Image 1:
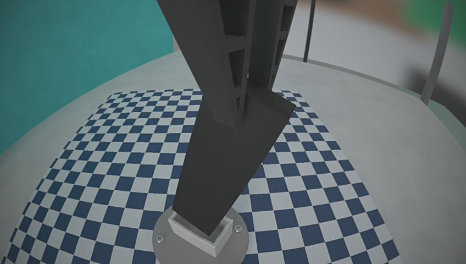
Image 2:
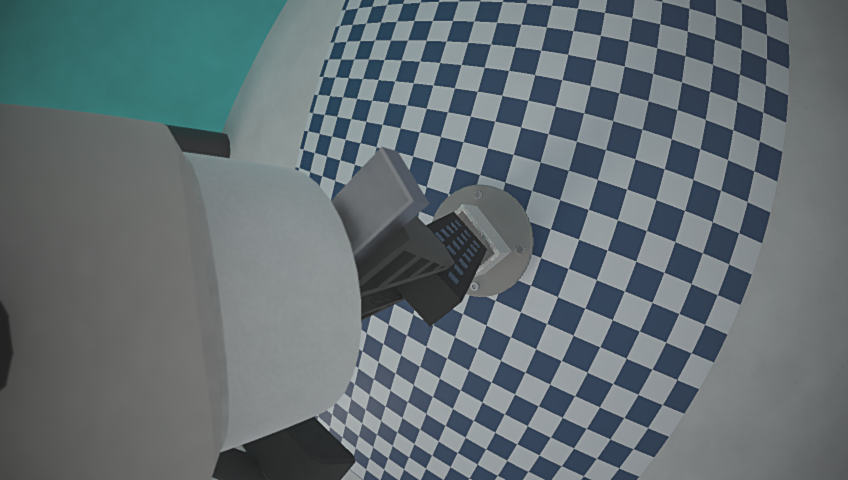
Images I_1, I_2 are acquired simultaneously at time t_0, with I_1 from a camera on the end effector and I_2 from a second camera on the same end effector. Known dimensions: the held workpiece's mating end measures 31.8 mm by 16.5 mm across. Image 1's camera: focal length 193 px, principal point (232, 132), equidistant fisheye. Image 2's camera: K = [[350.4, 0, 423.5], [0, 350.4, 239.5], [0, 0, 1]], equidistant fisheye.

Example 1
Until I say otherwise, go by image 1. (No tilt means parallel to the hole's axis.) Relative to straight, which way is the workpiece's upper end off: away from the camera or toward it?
Its upper end is off toward the camera.
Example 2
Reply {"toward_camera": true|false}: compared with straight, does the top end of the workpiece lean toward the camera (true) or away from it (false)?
{"toward_camera": true}
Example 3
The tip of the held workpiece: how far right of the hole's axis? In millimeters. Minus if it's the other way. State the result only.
-2
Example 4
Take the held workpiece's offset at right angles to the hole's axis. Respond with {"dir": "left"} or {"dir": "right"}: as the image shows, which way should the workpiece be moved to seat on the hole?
{"dir": "right"}
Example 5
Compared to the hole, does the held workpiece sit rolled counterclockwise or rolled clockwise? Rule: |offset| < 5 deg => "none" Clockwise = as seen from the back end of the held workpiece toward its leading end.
none
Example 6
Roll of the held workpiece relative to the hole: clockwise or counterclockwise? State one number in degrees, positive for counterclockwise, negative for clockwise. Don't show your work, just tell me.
0
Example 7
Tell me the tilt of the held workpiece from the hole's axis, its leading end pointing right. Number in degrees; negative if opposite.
-17
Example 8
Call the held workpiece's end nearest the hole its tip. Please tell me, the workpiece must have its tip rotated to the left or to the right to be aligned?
To the right.
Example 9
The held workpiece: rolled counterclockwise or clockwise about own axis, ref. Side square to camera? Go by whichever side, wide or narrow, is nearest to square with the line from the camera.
Clockwise
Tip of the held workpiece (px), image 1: (196, 215)
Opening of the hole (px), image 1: (199, 220)
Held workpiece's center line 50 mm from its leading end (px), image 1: (217, 172)
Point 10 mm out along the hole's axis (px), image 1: (198, 213)
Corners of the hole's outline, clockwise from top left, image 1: (188, 200), (228, 221), (213, 242), (172, 218)
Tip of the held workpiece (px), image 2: (461, 238)
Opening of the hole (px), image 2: (466, 241)
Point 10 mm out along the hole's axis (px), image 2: (460, 241)
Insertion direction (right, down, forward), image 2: [0.53, -0.04, 0.85]
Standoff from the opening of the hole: 6 mm
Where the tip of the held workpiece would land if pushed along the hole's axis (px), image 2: (464, 238)
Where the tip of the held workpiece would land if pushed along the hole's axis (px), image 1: (197, 218)
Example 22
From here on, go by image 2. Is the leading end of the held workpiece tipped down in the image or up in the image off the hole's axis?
Up
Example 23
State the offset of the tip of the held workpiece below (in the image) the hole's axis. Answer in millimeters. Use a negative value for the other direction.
-2
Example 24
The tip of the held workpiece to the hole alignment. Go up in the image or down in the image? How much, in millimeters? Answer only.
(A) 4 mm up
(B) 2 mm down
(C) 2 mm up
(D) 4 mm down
B
